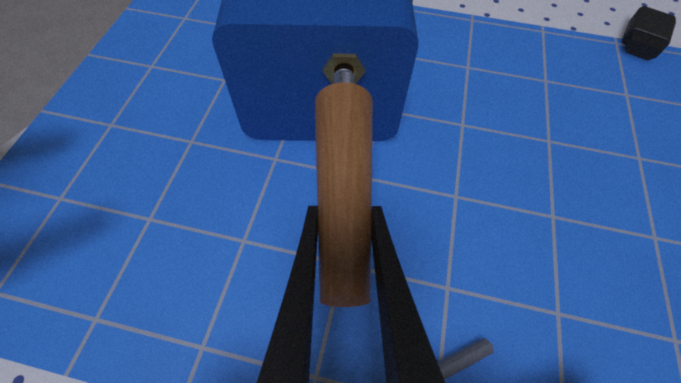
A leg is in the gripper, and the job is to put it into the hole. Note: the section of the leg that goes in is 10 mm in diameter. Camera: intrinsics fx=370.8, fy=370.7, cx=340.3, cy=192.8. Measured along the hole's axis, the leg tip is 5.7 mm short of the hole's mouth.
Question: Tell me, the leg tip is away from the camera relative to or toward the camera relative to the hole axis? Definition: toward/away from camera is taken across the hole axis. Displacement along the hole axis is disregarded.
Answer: Toward

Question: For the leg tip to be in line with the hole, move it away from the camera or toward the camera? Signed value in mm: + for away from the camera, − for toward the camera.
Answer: 3

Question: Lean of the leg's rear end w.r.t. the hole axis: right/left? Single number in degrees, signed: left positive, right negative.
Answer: 0
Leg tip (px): (343, 75)
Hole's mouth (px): (343, 72)
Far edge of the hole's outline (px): (344, 80)
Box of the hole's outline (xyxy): [333, 63, 354, 79]
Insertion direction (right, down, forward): [0.00, -0.87, 0.49]
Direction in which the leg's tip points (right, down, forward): [0.00, -0.87, 0.49]
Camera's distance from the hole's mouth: 19.9 cm
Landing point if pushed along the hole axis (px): (343, 67)
